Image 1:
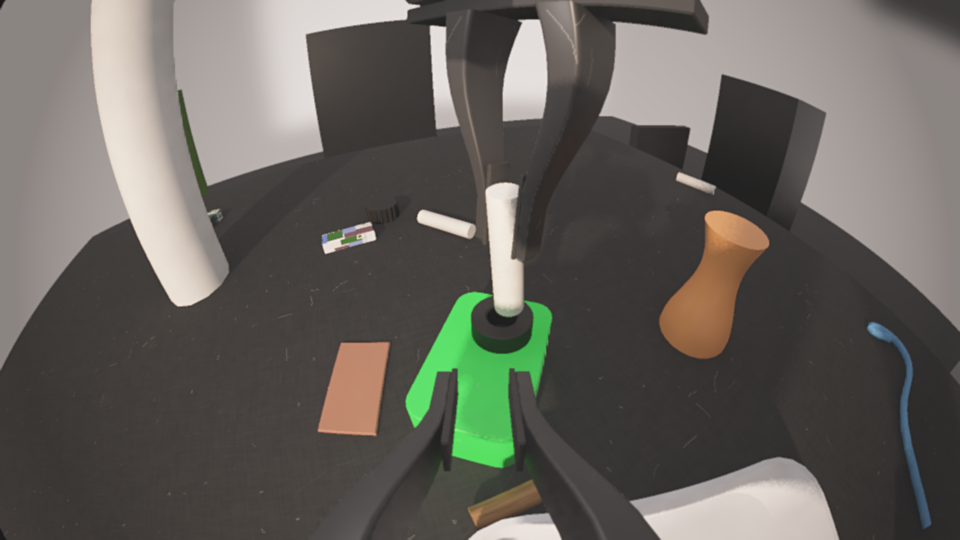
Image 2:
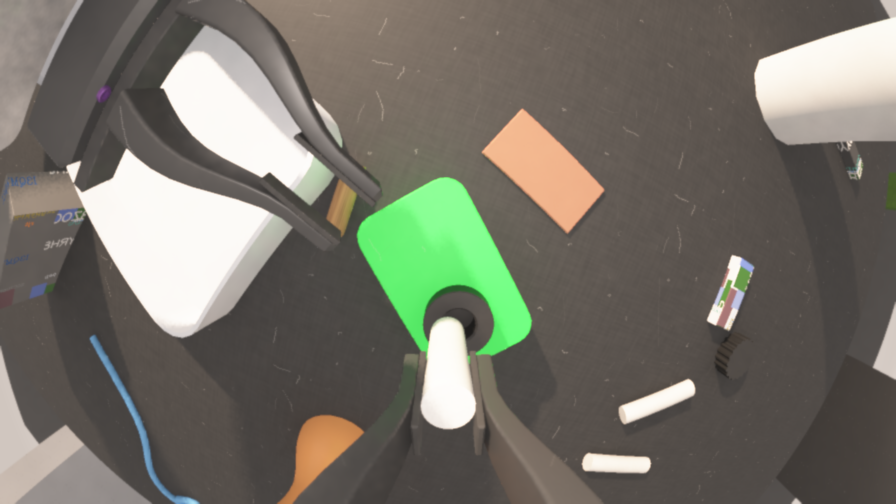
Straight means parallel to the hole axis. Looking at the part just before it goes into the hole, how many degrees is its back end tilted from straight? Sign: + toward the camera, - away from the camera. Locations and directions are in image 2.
+4°
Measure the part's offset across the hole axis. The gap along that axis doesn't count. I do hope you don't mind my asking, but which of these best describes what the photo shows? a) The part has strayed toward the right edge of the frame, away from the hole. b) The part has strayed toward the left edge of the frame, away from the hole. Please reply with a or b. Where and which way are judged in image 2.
b
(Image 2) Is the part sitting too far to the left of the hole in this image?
Yes
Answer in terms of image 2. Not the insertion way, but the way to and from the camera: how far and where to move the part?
0.9 mm farther from the camera
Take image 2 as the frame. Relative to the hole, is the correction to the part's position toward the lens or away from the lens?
Away from the lens
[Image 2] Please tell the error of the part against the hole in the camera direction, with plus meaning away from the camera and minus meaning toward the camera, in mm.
-0.9 mm
